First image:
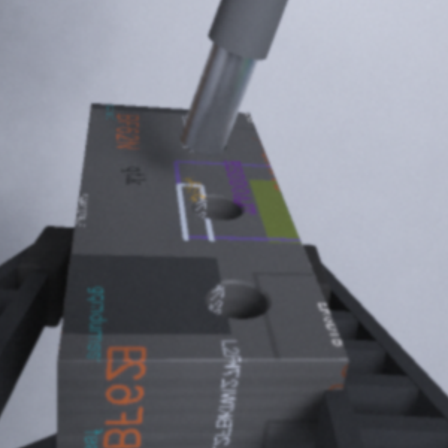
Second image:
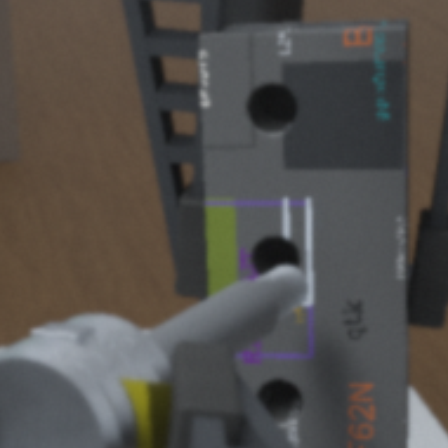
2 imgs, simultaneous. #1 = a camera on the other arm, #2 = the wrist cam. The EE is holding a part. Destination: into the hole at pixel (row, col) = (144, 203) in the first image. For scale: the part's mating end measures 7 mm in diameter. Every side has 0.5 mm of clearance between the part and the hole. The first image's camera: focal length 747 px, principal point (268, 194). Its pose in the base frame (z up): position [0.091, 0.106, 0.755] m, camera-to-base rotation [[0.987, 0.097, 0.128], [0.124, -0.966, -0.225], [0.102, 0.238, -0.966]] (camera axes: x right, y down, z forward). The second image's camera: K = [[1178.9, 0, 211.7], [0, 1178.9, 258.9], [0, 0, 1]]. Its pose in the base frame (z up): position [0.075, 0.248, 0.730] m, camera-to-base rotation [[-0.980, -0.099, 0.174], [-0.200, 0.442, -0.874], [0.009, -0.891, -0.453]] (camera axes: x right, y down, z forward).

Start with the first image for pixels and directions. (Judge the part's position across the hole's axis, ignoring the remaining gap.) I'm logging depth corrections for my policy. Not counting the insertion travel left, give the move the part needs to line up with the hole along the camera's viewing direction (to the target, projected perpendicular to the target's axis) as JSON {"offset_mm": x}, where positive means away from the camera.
{"offset_mm": 23.1}

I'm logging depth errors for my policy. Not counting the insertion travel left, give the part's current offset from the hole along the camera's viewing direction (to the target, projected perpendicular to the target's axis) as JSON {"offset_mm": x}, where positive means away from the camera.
{"offset_mm": -23.1}

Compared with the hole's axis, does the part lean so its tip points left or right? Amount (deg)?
13.6° left
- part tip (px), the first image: (201, 144)
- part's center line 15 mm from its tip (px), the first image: (234, 54)
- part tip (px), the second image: (288, 286)
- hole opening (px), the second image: (279, 402)
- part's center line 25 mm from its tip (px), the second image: (226, 324)
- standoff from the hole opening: 9.5 mm
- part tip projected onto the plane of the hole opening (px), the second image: (295, 272)
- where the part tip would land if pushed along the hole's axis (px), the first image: (195, 200)
